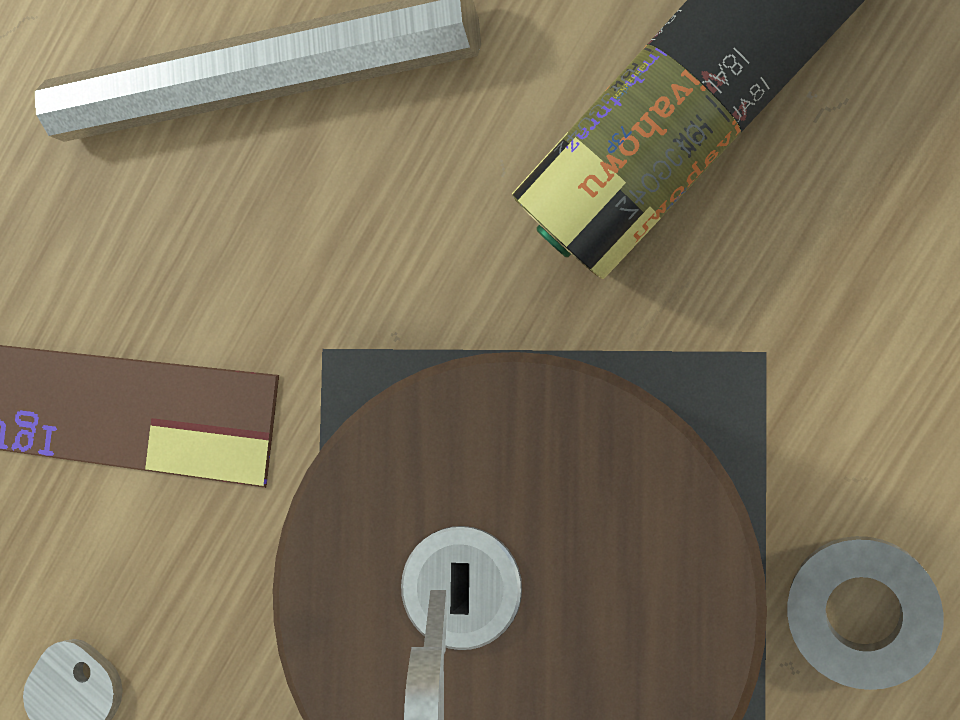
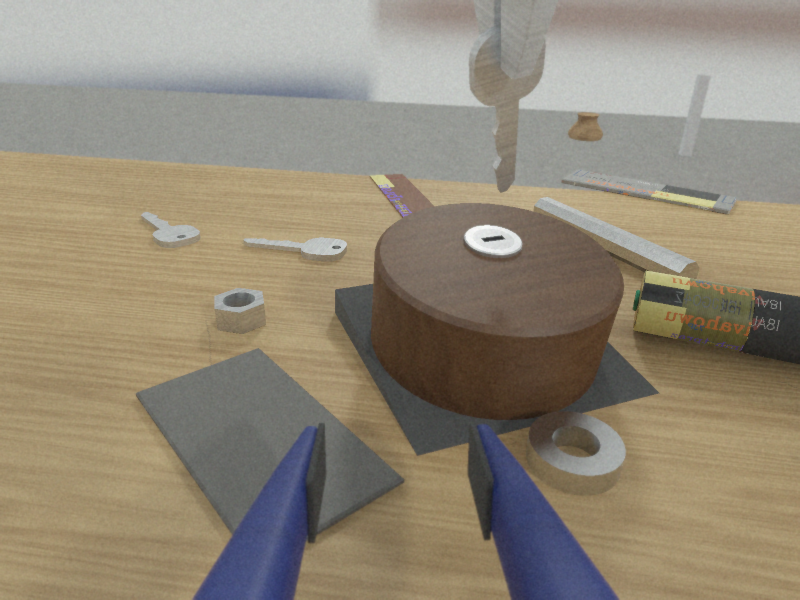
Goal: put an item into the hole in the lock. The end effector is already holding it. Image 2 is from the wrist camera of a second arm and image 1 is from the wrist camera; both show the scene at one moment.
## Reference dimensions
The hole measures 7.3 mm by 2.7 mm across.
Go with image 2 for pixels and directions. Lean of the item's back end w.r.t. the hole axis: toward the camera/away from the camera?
toward
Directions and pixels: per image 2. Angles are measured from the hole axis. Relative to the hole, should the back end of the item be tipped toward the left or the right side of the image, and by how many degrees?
Toward the right side, 6 degrees
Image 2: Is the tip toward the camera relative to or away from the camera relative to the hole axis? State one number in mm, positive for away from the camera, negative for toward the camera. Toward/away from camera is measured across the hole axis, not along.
-0.2
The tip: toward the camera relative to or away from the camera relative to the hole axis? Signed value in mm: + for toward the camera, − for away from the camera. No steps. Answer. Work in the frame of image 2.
+0.2
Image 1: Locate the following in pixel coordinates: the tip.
x=439, y=605
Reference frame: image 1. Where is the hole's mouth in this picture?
x=459, y=588
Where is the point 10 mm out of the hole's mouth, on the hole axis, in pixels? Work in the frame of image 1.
x=446, y=598
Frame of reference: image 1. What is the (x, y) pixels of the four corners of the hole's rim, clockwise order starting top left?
x=451, y=562, x=469, y=563, x=468, y=614, x=450, y=614
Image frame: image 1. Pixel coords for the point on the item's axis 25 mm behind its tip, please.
x=430, y=695
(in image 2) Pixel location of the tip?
x=502, y=190
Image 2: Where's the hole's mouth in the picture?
x=493, y=238
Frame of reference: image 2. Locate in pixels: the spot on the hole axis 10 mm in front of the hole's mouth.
x=498, y=208
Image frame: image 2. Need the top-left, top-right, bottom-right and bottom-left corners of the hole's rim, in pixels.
x=480, y=238, x=501, y=235, x=506, y=239, x=484, y=242
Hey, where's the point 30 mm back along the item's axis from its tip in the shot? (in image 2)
x=505, y=93
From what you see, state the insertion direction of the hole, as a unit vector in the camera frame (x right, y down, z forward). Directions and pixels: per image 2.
[-0.07, 0.82, 0.57]
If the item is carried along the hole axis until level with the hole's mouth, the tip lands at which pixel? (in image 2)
x=493, y=239
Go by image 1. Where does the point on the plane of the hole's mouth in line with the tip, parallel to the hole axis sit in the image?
x=461, y=588
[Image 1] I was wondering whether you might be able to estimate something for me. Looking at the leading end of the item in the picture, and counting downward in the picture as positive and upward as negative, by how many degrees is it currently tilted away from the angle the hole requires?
-13°
